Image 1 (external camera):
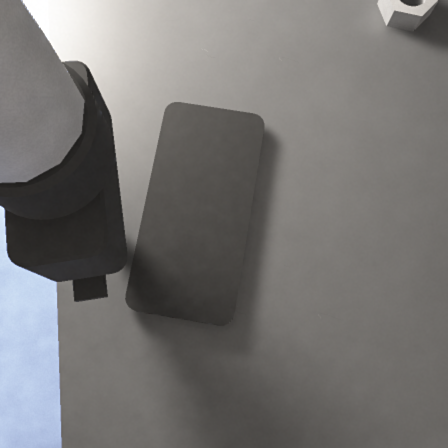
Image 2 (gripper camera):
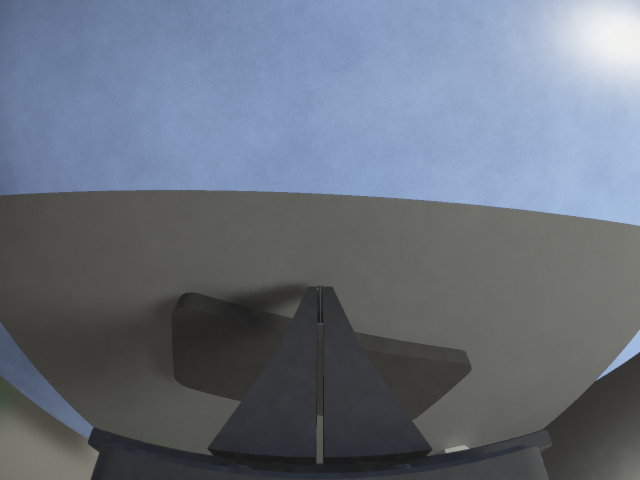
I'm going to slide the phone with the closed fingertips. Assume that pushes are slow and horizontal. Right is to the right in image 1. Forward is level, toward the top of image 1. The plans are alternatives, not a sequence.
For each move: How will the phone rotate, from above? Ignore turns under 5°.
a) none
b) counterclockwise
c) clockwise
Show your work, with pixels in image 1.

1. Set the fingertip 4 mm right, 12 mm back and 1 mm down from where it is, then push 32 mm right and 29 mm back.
Center of mass: (198, 209)
Path: (113, 238) to (155, 278)
Looking along the push, its line passes 58 mm right of the center of mass.
Pushing on the right turns it counterclockwise.
Answer: b

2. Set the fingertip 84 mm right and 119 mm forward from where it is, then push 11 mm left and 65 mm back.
Center of mass: (198, 209)
Path: (222, 77) to (208, 153)
The line of the push goes through the center of mass.
That leaves almost no lever to turn it.
Answer: a

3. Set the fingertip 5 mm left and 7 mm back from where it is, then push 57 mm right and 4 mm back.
Center of mass: (198, 209)
Path: (99, 232) to (177, 237)
Looking along the push, its line passes 23 mm right of the center of mass.
Pushing on the right turns it counterclockwise.
Answer: b

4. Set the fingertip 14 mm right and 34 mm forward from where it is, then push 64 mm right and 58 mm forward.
Center of mass: (198, 209)
Path: (128, 178) to (213, 108)
Looking along the push, its line passes 53 mm left of the center of mass.
Pushing on the left turns it clockwise.
Answer: c

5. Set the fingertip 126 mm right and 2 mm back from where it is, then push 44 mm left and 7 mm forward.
Center of mass: (198, 209)
Path: (278, 225) to (219, 216)
Looking along the push, its line passes 3 mm left of the center of mass.
That leaves almost no lever to turn it.
Answer: a
